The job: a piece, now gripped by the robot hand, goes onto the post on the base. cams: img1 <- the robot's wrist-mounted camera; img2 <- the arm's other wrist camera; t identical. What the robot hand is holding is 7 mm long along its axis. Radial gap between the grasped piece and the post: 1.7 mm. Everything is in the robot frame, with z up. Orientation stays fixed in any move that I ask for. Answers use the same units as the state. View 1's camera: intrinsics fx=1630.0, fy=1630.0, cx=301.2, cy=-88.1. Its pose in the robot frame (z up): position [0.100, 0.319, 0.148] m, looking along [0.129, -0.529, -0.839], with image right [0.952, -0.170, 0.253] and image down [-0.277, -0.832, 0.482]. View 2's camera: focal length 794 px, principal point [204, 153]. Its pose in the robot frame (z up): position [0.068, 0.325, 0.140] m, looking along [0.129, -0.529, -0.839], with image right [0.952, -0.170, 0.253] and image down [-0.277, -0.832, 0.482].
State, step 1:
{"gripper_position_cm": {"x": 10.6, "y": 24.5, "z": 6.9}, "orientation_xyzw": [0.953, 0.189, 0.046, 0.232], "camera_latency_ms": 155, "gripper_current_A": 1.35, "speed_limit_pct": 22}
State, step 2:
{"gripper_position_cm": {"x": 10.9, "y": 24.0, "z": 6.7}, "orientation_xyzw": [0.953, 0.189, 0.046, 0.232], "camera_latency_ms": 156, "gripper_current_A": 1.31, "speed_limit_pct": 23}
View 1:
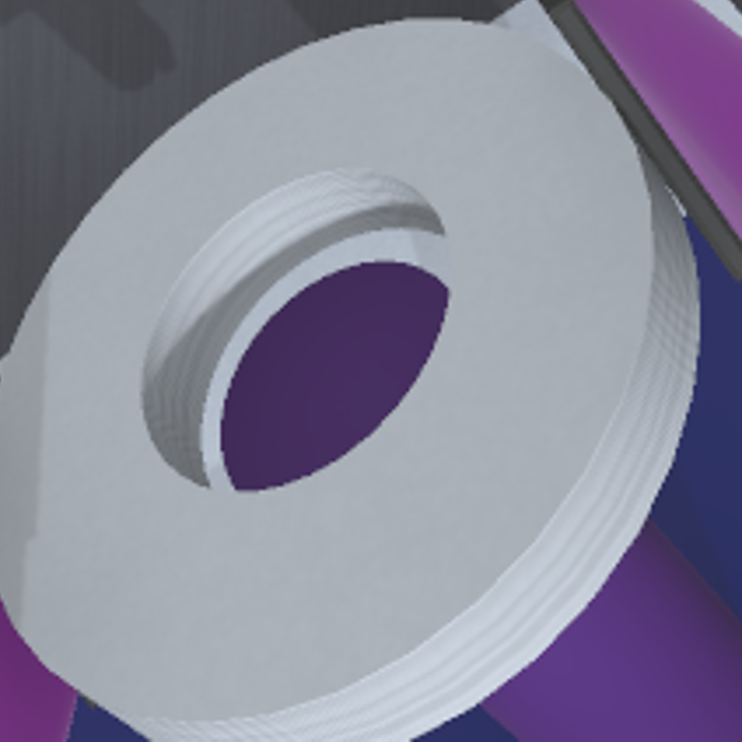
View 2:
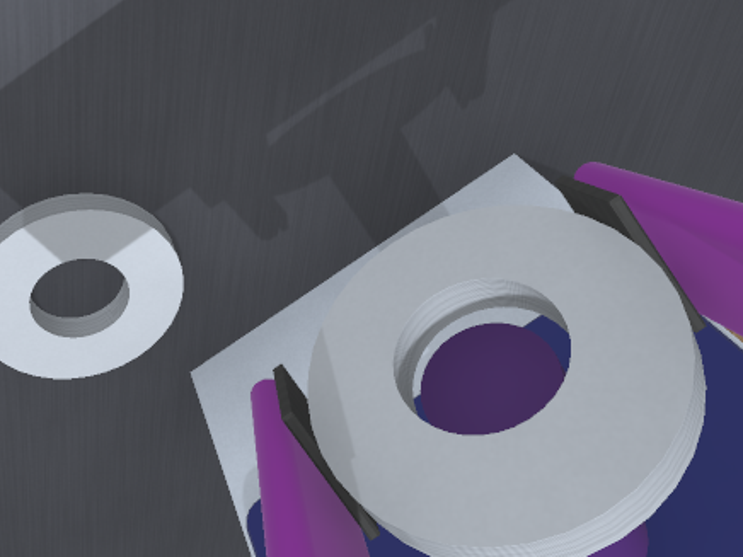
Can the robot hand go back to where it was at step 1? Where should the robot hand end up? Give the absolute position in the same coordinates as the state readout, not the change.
{"x": 10.6, "y": 24.5, "z": 6.9}
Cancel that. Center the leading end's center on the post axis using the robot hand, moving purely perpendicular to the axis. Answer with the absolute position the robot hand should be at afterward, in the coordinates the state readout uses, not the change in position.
{"x": 10.8, "y": 24.0, "z": 6.6}
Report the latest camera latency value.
156 ms
